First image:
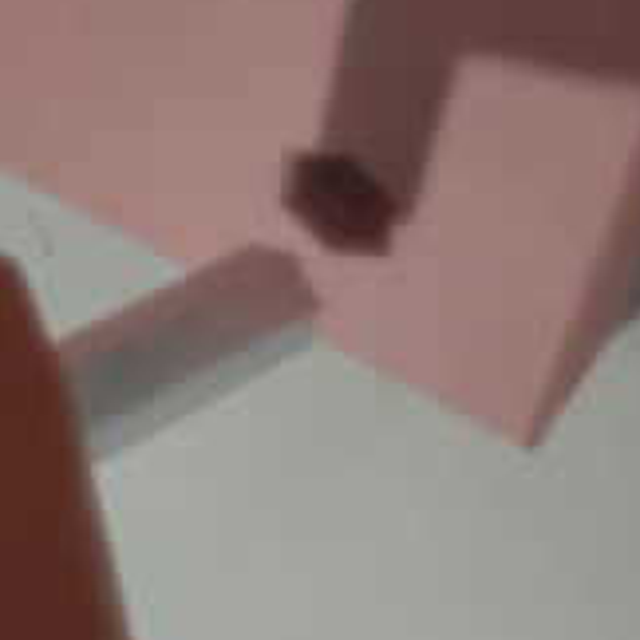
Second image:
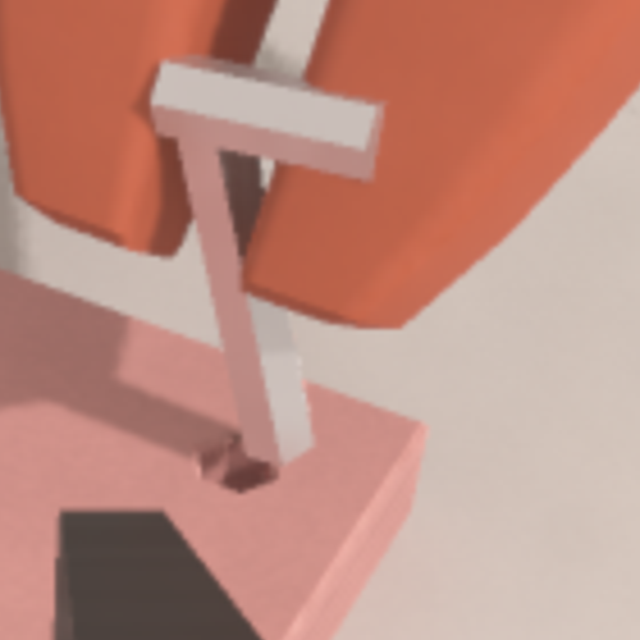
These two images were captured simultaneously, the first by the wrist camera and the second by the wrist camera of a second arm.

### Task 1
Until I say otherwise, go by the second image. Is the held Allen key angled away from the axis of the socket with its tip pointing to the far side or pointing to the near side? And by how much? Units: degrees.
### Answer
13° to the far side
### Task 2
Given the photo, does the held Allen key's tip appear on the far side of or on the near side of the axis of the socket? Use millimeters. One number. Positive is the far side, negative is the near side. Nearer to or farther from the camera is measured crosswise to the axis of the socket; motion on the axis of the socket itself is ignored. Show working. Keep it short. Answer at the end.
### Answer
The second image: tip at [278, 439], socket at [235, 462]
The first image: tip at [286, 293], socket at [337, 204]
Let g be the gap along the axis, d the offset away from the second image's camera, and s the offset to the right in the second image
s ≈ 2.6 mm
In the second image it looks 1.9 mm out along the axis: 0.77 g + 0.63 d - 0.01 s = 1.9
In the first image it looks 4.2 mm out along the axis: 0.78 g - 0.37 d + 0.5 s = 4.2
Solving: g = 3.3 mm, d = -0.9 mm
So: -0.9
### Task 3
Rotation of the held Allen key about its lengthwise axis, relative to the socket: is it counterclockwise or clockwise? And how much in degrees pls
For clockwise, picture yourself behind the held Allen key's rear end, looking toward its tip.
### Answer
1° clockwise
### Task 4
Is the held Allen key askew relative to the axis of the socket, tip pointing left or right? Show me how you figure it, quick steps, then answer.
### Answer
Tip at [278, 439]
30 mm back along its center line: [211, 112]
If it were straight, that would be at [344, 48]
The difference has a component of 119.8 px left
At about 17.08 px/mm, that's 119.8 / 17.08 = 7.0 mm
Its rear end leans asin(7.0 / 30) = 13° that way, so its tip points right
So: right
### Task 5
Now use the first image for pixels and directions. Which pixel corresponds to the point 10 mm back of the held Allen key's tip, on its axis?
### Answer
[105, 388]
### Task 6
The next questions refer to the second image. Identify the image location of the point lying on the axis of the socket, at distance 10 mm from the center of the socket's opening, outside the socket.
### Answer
[254, 342]
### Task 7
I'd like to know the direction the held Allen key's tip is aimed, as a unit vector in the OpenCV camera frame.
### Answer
[0.19, 0.70, 0.69]
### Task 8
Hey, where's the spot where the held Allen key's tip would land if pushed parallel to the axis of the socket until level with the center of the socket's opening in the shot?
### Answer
[272, 478]
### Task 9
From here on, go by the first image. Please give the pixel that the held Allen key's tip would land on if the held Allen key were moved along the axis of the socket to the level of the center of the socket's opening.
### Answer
[326, 244]
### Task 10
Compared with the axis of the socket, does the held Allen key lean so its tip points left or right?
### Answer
right
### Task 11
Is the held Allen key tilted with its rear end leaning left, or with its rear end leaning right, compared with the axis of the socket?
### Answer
left
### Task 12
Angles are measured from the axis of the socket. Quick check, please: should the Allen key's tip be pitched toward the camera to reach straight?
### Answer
Yes
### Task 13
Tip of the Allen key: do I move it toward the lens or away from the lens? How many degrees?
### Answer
Toward the lens, 3°
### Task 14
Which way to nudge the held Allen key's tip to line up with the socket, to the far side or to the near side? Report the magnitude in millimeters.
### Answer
2.6 mm to the near side
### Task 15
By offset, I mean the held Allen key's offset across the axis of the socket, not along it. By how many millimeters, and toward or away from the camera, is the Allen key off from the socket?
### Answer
2.6 mm away from the camera.
